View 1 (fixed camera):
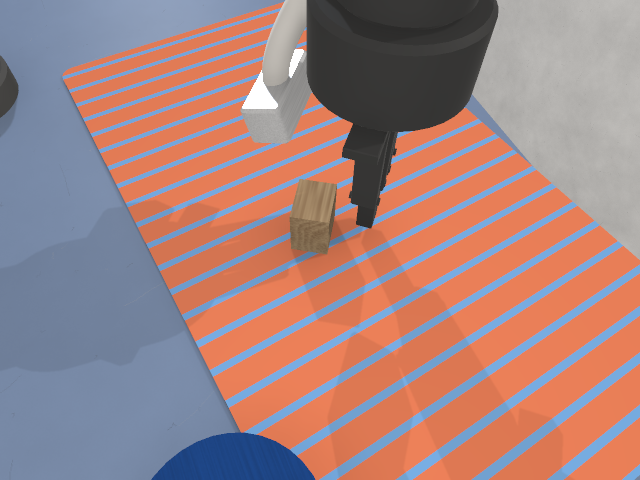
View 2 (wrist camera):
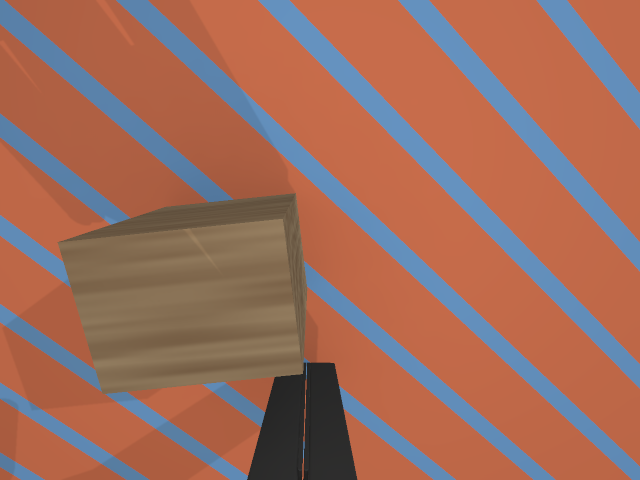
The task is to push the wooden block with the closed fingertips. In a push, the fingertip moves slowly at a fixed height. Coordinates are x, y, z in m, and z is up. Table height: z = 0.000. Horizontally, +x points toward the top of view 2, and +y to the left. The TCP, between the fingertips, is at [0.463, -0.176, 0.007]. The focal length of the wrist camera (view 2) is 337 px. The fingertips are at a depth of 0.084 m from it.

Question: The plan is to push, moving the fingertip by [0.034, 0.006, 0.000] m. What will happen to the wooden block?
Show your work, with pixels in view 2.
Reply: The push goes from [306, 381] to [278, 250].
In view 2, it goes mostly up.
The center of mass is at [219, 272]. Projected to the push's height, it's at [232, 257].
The push's line passes right of the center of mass.
Pushing up, right of the center of mass, turns it counterclockwise.
Answer: It slides, and turns counterclockwise by about 30° (seen from above).
